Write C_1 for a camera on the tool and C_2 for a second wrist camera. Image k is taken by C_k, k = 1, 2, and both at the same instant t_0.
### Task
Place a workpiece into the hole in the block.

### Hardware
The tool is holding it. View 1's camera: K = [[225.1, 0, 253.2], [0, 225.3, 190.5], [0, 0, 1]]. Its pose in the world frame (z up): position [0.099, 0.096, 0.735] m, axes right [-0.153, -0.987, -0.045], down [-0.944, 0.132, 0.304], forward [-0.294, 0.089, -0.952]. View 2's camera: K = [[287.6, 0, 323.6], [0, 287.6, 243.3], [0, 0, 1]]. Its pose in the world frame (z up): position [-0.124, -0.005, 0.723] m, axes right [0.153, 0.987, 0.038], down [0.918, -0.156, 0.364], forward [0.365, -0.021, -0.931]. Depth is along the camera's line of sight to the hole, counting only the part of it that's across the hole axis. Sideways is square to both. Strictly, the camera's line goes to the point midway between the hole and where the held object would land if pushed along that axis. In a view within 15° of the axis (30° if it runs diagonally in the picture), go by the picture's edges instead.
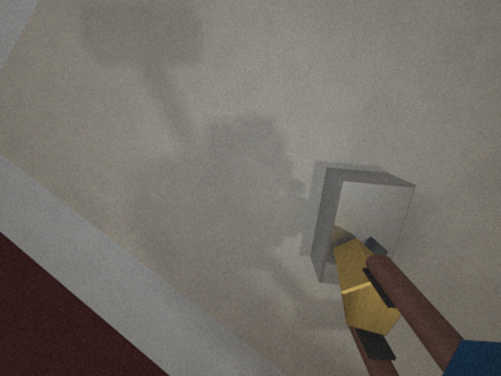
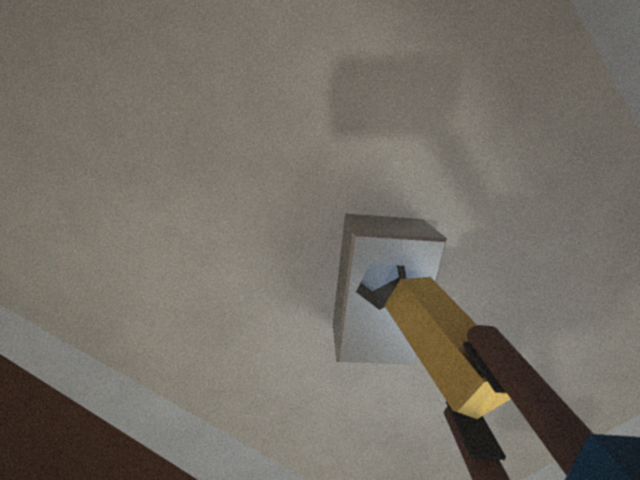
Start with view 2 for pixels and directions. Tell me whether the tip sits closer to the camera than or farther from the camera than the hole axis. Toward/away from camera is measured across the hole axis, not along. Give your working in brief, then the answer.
View 2: tip at [408, 294], hole at [383, 285]
View 1: tip at [352, 257], hole at [366, 255]
Let g be the gap along the axis, d the offset away from view 2's camera, and s the offset to the right in view 2
s ≈ 11.2 mm
In view 2 it looks 11.2 mm out along the axis: 0.54 g + 0.84 d - 0.05 s = 11.2
In view 1 it looks -3.9 mm out along the axis: 0.64 g - 0.76 d - 0.13 s = -3.9
Solving: g = 7.3 mm, d = 9.3 mm
Answer: farther
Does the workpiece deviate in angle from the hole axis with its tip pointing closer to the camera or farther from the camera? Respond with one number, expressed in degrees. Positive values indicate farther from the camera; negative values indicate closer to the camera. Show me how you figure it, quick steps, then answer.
Tip at [408, 294]
50 mm back along its center line: [462, 361]
If it were straight, that would be at [442, 352]
The difference has a component of 20.1 px farther from the camera
At about 1.6 px/mm, that's 20.1 / 1.6 = 12.6 mm
Its rear end leans asin(12.6 / 50) = 15° that way, so its tip points closer to the camera
Answer: -15
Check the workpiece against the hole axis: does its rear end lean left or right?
right
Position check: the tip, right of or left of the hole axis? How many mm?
right, 11.2 mm
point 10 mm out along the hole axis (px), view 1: [371, 262]
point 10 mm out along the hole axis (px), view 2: [387, 293]
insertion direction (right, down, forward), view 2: [-0.04, -0.36, 0.93]
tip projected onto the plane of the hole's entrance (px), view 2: [405, 289]
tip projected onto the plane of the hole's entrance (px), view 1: [349, 252]
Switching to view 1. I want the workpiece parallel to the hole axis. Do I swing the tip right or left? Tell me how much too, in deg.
left, 5 deg
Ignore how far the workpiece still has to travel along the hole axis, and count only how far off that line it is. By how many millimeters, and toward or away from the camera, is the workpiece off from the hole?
10.7 mm toward the camera.
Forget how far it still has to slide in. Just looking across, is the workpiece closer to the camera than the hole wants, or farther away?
closer
